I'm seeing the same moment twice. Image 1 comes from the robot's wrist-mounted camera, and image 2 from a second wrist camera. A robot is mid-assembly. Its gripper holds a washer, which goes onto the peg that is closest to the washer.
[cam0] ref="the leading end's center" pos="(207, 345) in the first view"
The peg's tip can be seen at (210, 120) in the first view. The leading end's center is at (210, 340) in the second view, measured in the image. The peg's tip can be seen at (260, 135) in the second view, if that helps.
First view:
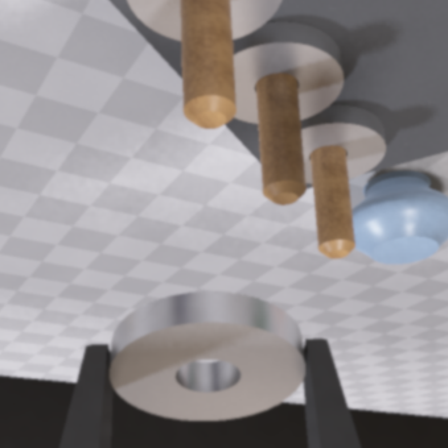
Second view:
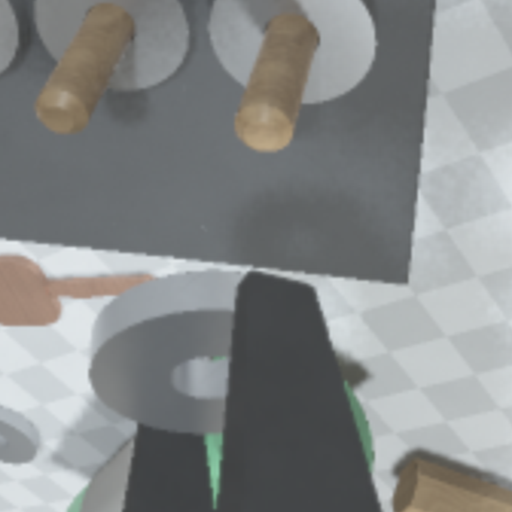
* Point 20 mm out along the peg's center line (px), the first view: (214, 223)
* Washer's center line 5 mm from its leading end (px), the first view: (208, 373)
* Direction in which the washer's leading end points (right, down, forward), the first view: [-0.05, -0.83, 0.55]
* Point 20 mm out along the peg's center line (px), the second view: (233, 225)
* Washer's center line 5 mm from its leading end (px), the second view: (210, 374)
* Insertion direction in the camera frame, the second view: [0.19, -0.76, 0.63]
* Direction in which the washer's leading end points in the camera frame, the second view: [-0.05, -0.83, 0.55]
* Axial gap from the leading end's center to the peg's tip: 41.5 mm
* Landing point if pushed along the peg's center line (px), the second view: (271, 130)
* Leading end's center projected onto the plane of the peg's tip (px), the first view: (199, 117)
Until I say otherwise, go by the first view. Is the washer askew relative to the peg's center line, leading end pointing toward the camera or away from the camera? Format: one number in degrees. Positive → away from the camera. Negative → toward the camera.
15
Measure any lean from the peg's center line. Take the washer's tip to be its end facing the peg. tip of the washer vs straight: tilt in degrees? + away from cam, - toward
+15°
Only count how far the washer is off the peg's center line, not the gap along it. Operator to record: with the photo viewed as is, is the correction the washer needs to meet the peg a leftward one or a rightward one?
Rightward
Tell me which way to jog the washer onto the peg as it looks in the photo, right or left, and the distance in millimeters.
Right, 1.8 millimeters
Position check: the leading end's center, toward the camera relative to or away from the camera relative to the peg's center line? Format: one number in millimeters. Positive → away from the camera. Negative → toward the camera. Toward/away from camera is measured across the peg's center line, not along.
-0.9
